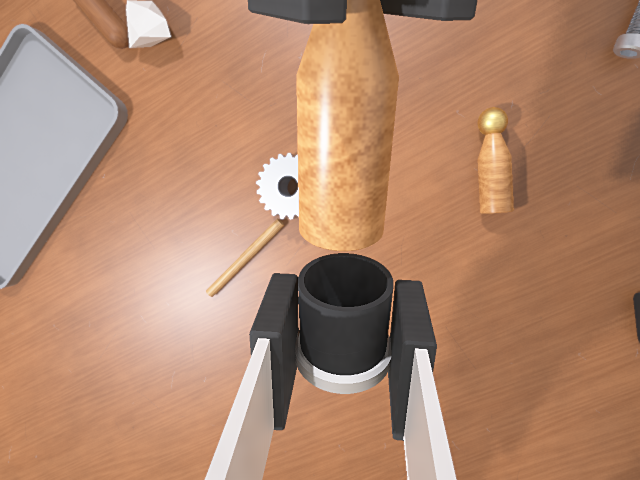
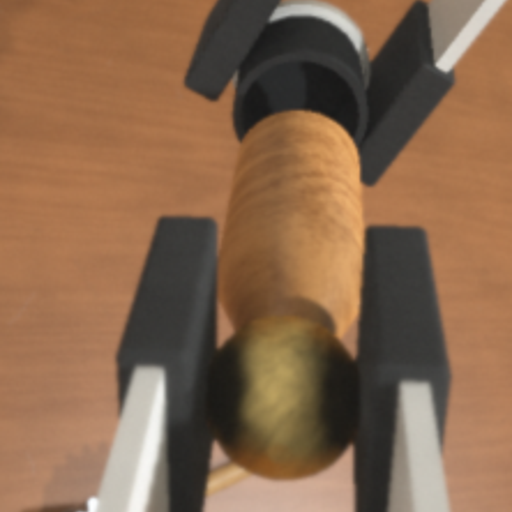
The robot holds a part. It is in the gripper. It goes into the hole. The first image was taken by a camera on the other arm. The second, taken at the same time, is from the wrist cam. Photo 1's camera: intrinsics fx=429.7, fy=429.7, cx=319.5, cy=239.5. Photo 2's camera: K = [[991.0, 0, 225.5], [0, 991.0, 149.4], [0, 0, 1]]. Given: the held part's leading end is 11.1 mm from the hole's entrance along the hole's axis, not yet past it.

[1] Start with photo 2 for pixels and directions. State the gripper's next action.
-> Move the part 3 mm nearer to the camera. Then push it straight in.
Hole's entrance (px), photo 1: x=345, y=279
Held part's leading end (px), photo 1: x=341, y=230
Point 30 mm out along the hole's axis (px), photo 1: x=350, y=150
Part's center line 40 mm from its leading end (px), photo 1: x=349, y=21
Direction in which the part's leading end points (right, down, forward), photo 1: [-0.01, 0.86, 0.51]
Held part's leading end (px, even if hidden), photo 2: x=297, y=165
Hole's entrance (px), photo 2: x=299, y=116
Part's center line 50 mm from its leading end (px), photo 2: x=284, y=384
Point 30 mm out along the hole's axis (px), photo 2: x=298, y=208
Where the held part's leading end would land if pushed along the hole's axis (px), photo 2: x=298, y=134
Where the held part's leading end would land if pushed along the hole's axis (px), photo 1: x=339, y=271

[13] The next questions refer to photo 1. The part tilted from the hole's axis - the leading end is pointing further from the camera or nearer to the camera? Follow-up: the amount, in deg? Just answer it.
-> Nearer, 1°

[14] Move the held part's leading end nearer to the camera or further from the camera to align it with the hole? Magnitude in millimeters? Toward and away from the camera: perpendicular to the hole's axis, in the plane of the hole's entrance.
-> Nearer, 3 mm

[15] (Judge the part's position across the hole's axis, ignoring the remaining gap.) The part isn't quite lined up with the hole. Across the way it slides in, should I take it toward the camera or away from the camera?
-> toward
